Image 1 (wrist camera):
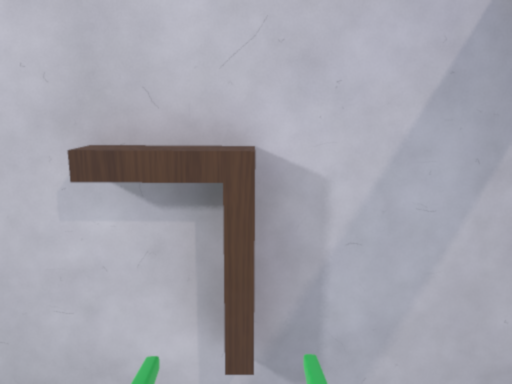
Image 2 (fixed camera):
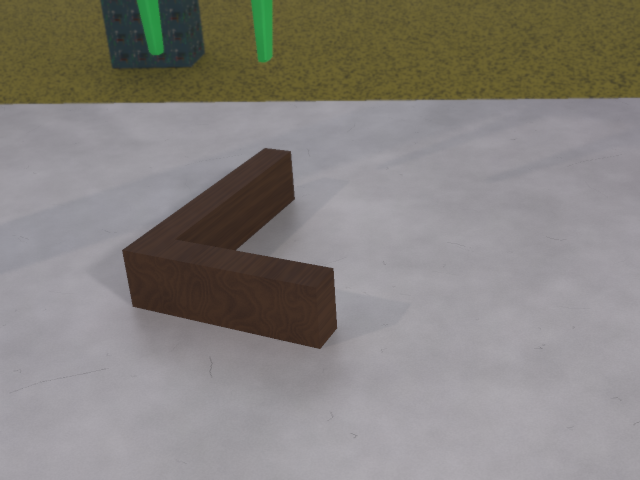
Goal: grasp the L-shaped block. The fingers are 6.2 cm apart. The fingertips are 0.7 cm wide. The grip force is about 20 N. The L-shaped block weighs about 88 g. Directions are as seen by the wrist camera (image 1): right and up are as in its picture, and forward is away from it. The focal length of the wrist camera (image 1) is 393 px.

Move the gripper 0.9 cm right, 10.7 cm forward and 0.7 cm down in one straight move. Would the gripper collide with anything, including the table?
No
